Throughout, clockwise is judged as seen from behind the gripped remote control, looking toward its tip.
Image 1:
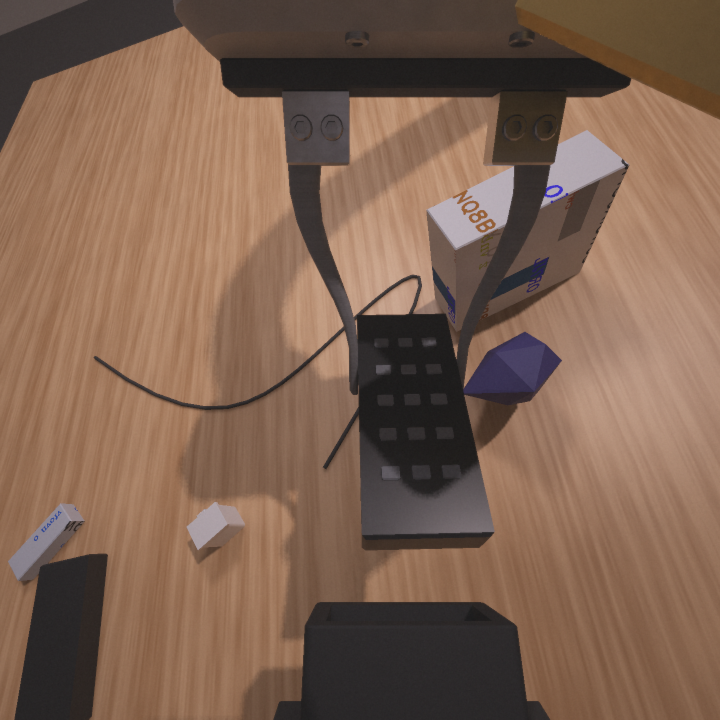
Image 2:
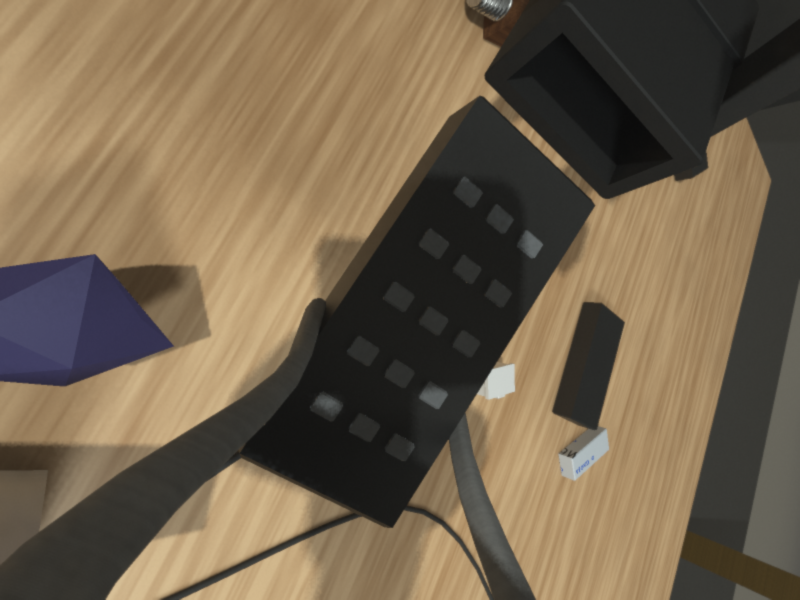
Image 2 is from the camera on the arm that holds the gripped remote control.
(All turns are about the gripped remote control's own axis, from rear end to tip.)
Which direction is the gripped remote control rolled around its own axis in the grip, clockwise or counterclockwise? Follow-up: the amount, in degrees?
0°
